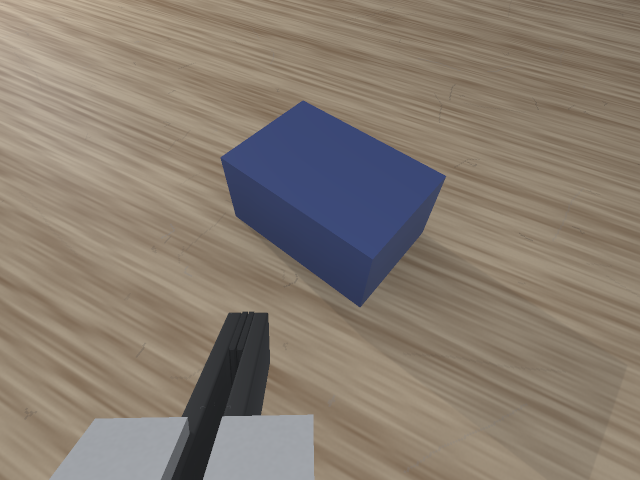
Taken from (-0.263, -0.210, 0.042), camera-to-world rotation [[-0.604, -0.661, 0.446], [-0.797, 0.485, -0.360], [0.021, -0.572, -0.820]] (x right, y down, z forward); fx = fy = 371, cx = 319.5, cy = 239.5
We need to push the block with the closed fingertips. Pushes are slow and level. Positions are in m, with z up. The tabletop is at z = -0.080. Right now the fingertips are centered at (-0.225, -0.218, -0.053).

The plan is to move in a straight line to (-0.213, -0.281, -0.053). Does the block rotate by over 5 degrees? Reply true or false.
true

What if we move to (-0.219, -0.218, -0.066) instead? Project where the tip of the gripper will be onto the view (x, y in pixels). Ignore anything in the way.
(245, 337)

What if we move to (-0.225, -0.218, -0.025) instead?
(231, 287)
